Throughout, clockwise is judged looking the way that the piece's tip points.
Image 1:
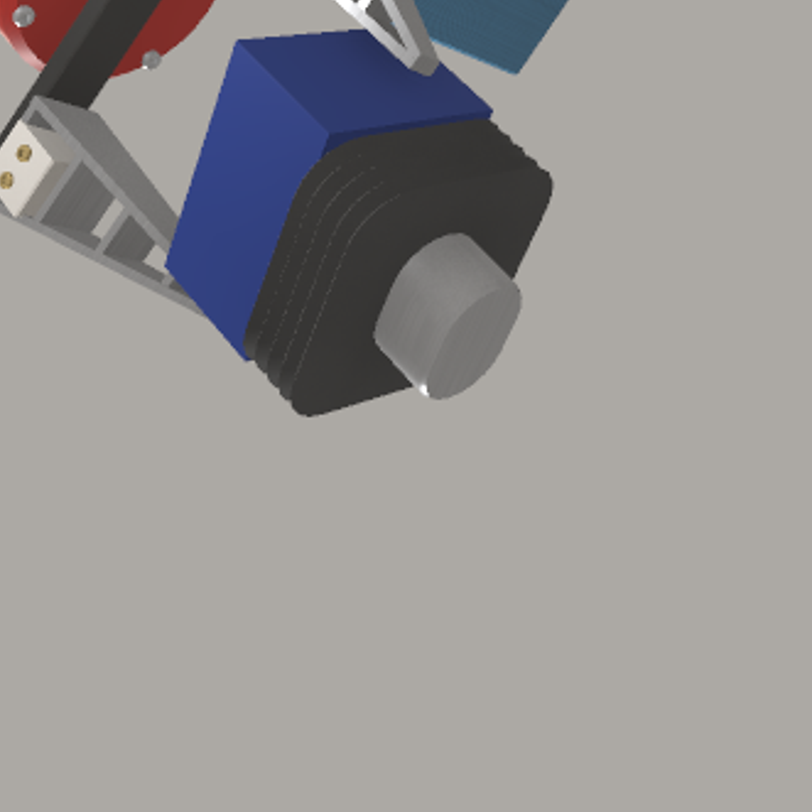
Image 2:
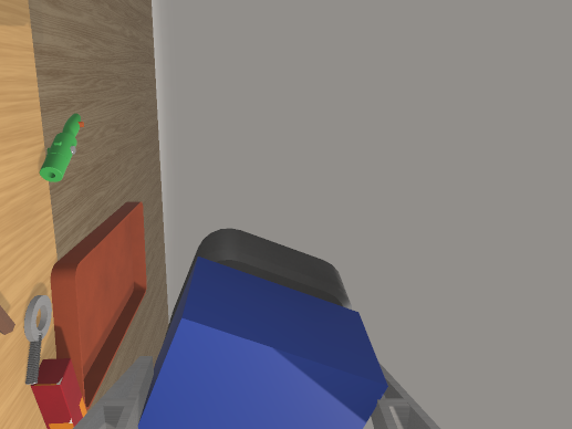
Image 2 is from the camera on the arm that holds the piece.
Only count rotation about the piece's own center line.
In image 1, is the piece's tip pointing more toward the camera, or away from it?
toward
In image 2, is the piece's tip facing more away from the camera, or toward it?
away
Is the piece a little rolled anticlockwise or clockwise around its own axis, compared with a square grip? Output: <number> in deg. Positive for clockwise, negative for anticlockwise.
22
